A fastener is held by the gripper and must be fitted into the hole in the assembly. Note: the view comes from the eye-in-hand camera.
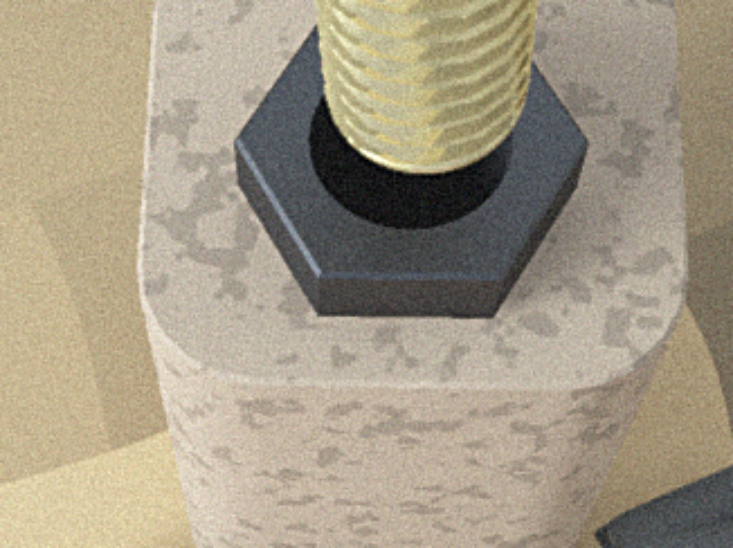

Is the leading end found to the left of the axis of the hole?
no
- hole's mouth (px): (410, 138)
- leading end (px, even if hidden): (427, 86)
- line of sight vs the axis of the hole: 32 degrees
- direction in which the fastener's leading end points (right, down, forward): [0.13, 0.26, 0.96]
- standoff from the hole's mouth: 8.7 mm
